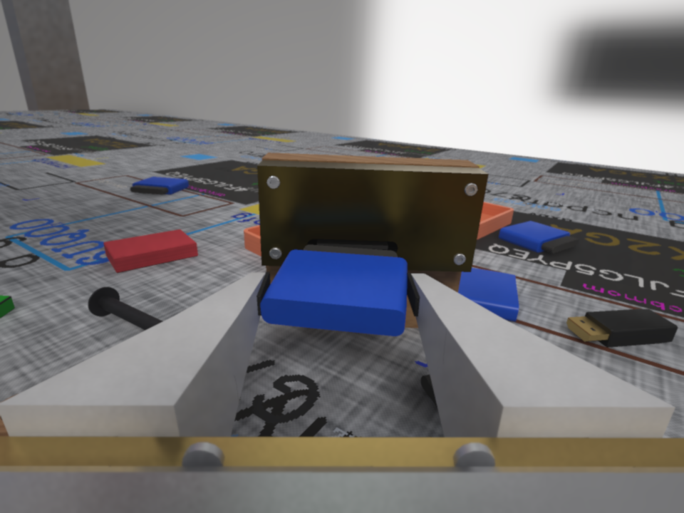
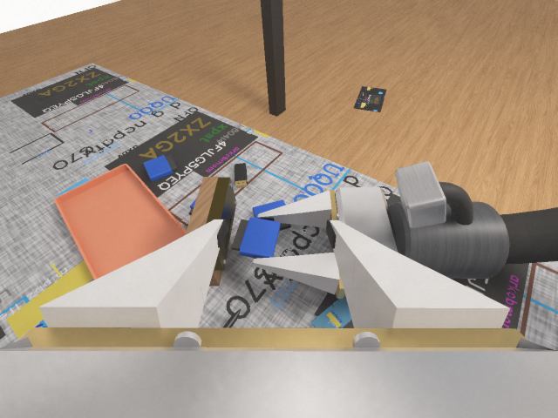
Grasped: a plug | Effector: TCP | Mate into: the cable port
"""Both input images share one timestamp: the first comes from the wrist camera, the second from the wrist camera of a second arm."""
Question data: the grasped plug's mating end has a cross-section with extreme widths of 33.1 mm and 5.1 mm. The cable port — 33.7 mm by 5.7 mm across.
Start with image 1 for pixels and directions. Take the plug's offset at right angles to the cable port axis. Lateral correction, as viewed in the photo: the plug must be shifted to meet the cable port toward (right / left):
Right

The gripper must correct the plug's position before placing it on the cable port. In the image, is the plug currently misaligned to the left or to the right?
To the left

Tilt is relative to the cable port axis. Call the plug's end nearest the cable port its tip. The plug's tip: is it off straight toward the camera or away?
Toward, by 4°.

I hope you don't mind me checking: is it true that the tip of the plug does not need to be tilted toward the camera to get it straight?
Yes

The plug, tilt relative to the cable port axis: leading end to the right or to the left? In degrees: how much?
9° right

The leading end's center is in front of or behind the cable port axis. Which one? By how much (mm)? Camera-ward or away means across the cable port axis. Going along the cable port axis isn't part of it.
0.9 mm in front
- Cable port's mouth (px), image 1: (352, 247)
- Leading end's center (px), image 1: (350, 253)
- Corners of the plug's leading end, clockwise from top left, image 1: (304, 243), (397, 250), (396, 263), (305, 256)
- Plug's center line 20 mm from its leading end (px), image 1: (341, 283)
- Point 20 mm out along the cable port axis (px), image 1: (354, 269)
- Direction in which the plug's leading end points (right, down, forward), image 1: [0.15, -0.46, 0.88]
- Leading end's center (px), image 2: (236, 233)
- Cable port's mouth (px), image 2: (228, 233)
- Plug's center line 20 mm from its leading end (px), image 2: (257, 237)
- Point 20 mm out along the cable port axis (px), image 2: (249, 233)
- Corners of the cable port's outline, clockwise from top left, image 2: (230, 217), (231, 220), (226, 249), (224, 246)
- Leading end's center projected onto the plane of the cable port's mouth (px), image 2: (228, 233)
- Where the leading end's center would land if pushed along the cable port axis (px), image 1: (349, 245)

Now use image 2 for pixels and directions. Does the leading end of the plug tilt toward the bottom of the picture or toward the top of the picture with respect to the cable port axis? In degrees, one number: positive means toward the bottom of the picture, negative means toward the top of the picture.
-10

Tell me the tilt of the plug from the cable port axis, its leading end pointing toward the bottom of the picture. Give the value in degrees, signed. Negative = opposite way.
-10
